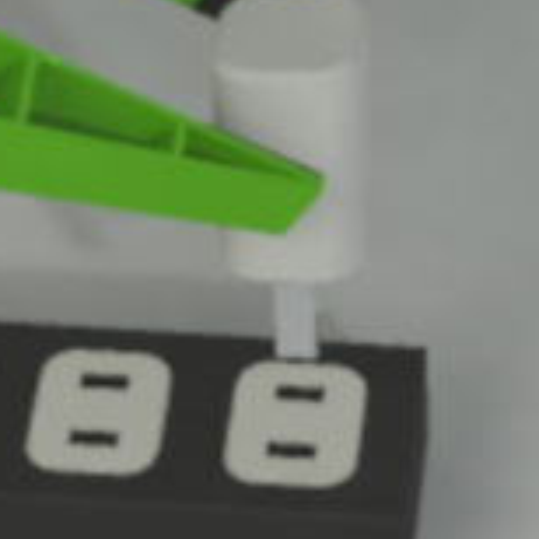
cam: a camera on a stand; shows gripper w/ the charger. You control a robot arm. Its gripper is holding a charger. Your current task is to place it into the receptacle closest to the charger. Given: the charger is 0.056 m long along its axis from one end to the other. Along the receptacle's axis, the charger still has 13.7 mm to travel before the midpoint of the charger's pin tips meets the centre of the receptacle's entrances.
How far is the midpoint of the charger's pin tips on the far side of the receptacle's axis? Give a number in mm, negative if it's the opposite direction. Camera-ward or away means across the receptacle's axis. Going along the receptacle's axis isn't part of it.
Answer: 6.5
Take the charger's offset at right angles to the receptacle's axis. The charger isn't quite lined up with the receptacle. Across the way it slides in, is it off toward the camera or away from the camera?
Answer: away
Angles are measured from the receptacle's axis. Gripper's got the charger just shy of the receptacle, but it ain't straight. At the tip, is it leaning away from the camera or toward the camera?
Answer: Toward
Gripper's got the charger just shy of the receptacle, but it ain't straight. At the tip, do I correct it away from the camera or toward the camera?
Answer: Away
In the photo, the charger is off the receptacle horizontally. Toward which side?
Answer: The right side
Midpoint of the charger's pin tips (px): x=301, y=334
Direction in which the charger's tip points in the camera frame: [0.00, 0.81, 0.58]
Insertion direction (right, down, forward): [-0.02, 0.68, 0.74]
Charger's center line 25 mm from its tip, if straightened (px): x=296, y=223
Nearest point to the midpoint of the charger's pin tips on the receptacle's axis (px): x=292, y=363
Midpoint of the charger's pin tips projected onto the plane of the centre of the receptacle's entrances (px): x=304, y=392
